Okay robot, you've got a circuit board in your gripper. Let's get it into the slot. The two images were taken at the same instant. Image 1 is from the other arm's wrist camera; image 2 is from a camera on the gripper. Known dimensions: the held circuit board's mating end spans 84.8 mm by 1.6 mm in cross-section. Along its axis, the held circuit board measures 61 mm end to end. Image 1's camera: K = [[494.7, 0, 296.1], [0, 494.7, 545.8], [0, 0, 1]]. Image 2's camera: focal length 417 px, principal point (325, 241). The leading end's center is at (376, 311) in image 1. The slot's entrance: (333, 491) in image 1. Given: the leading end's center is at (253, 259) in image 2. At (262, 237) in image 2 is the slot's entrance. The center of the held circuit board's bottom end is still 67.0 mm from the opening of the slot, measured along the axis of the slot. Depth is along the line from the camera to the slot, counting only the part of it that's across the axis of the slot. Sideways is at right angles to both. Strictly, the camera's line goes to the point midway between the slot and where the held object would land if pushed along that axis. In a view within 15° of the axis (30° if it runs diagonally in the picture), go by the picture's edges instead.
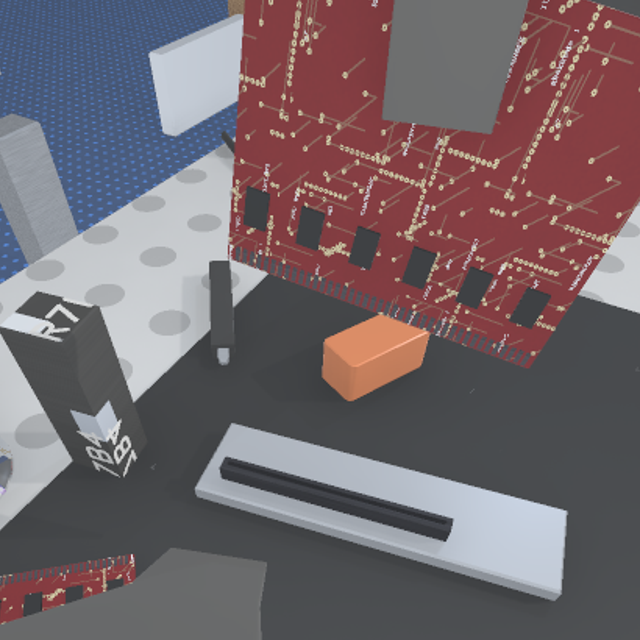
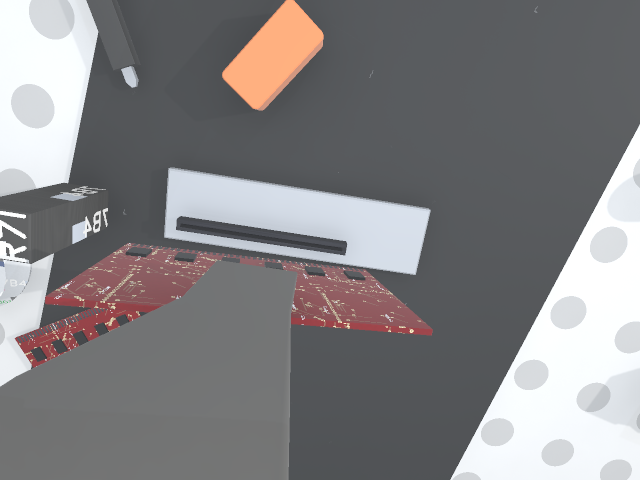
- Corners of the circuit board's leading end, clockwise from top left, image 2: (134, 243), (359, 268), (359, 272), (134, 248)
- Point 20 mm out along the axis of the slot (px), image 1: (337, 455)
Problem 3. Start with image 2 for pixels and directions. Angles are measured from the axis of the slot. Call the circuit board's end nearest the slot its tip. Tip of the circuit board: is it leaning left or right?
Left.
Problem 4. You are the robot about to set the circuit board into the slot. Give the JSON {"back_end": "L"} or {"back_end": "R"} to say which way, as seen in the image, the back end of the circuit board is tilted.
{"back_end": "R"}
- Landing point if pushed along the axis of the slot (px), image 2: (272, 219)
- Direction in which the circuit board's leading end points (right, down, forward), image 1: [-0.18, 0.56, 0.81]
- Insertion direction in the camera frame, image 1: [-0.01, 0.52, 0.86]
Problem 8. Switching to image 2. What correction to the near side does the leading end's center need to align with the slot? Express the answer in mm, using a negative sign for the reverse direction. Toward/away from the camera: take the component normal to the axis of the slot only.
-11
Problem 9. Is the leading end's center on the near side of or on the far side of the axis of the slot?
Near side
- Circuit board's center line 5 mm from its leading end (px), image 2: (253, 262)
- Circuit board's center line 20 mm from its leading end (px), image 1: (403, 230)
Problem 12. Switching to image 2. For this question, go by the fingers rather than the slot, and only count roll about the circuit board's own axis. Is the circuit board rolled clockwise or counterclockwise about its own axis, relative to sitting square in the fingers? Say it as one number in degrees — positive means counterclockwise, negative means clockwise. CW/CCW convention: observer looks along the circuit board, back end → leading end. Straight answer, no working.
-1
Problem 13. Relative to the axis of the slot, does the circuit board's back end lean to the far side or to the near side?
Near side
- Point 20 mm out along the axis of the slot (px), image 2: (257, 248)
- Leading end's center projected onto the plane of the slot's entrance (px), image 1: (350, 473)
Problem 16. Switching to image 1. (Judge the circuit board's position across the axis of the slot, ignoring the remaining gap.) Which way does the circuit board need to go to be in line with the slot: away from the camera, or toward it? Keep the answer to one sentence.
It needs to go toward the camera.
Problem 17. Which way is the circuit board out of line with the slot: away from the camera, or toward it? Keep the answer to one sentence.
It is out of line away from the camera.
